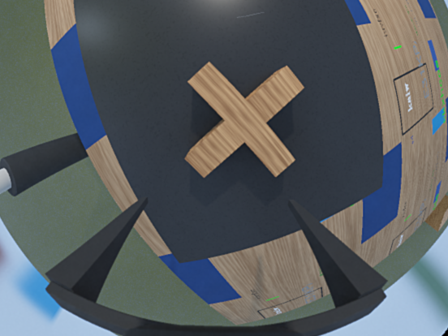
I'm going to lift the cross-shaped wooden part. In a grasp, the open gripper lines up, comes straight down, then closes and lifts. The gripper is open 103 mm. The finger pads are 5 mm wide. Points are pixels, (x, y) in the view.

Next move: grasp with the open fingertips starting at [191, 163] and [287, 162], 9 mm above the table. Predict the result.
It slips out as the fingers close.
